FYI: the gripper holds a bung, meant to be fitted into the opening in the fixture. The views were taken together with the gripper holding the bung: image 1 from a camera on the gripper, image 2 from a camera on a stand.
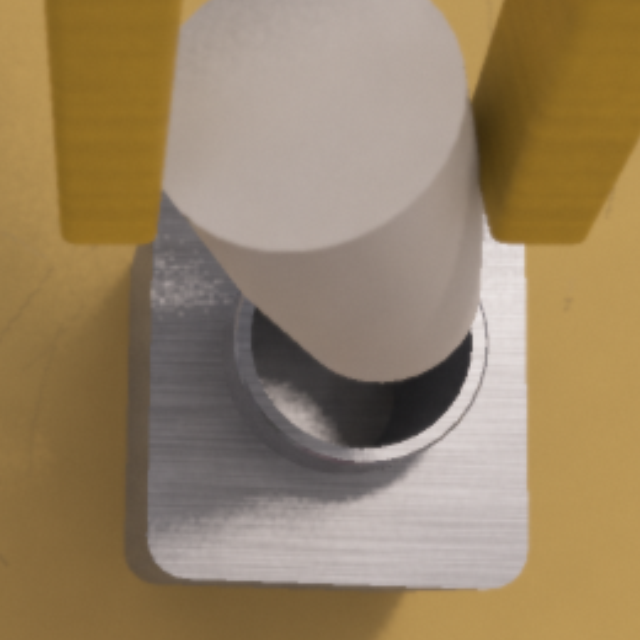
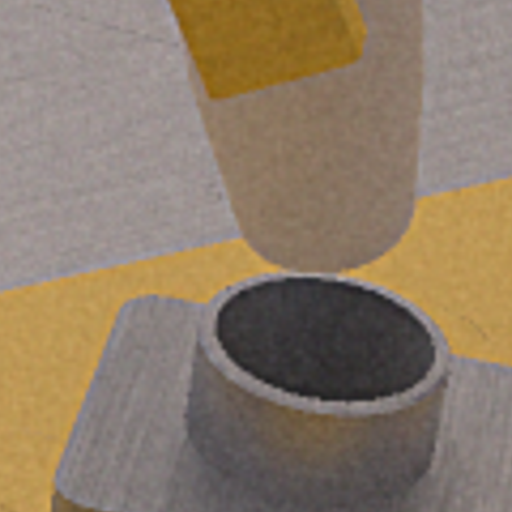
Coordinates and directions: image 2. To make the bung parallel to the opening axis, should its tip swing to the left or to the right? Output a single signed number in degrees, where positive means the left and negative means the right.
+11
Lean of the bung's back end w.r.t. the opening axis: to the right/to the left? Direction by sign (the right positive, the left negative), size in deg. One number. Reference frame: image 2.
-11
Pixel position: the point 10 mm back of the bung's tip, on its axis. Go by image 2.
(316, 136)
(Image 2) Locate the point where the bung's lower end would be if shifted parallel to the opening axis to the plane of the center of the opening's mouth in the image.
(304, 337)
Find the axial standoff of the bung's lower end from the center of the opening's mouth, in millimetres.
15.6
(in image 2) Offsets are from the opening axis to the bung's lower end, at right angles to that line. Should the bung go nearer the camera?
No
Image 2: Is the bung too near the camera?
Yes
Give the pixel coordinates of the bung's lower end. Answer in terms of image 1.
(382, 292)
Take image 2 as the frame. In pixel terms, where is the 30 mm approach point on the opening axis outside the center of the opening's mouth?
(368, 79)
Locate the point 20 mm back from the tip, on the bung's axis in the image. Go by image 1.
(347, 209)
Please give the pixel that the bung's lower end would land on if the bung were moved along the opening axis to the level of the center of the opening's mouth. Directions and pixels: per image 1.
(353, 318)
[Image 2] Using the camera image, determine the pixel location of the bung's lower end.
(325, 206)
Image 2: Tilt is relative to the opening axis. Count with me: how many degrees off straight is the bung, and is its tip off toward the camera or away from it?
18 degrees, away from the camera.
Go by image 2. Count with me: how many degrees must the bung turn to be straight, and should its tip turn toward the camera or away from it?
18 degrees, toward the camera.
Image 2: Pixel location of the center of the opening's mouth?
(325, 337)
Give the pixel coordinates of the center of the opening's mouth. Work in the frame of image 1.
(361, 339)
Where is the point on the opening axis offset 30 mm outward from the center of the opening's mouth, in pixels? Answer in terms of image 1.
(423, 286)
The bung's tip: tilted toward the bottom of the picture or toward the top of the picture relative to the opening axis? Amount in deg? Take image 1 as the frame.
11° down
